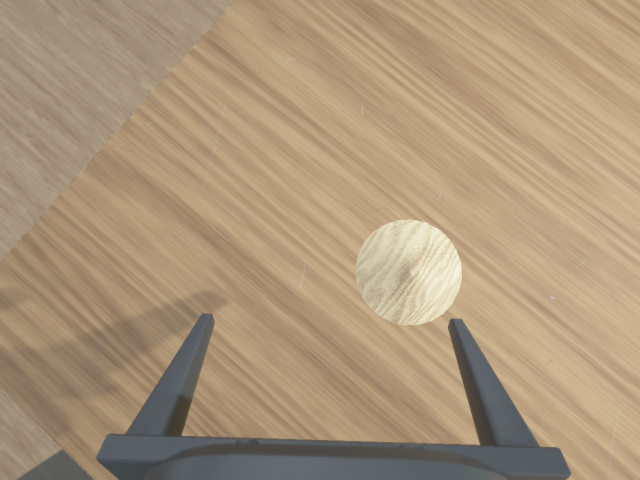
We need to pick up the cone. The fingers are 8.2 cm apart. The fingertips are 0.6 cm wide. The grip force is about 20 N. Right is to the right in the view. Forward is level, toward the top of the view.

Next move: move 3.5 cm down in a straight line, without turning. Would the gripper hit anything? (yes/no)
no
